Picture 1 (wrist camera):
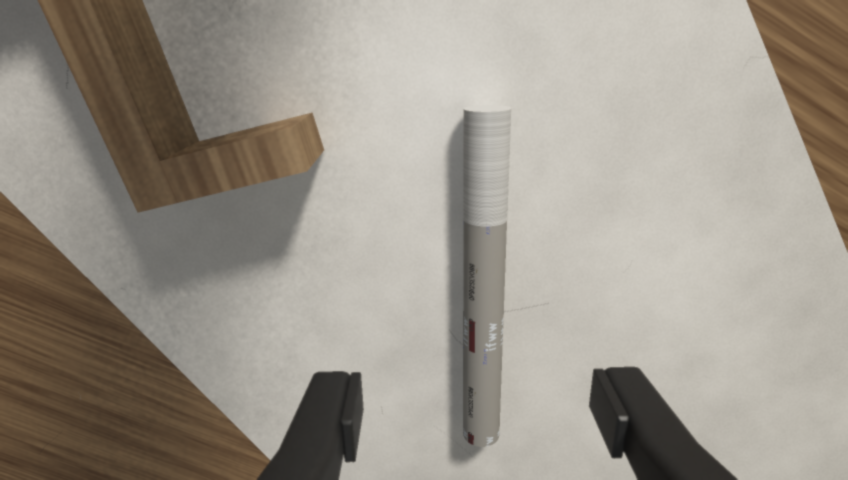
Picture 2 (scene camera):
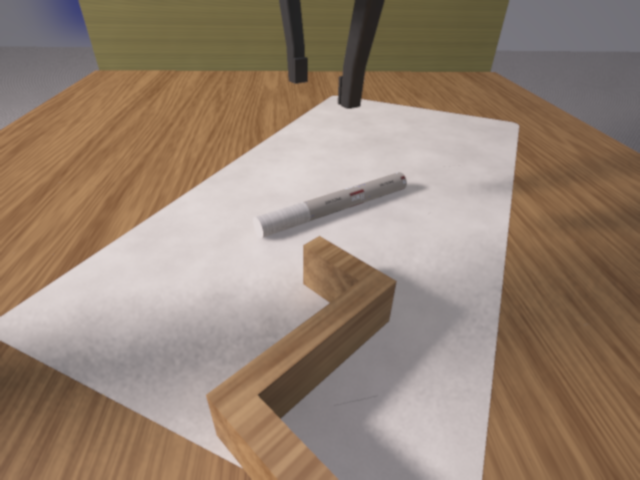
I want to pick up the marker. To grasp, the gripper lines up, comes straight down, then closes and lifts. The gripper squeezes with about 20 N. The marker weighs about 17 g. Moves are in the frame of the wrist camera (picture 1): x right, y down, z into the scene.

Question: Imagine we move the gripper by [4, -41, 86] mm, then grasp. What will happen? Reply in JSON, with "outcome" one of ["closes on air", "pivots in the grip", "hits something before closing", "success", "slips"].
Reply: {"outcome": "success"}

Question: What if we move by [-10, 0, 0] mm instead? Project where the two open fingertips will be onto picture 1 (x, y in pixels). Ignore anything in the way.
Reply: [316, 390] and [543, 386]

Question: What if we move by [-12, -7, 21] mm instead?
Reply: [324, 337] and [515, 334]
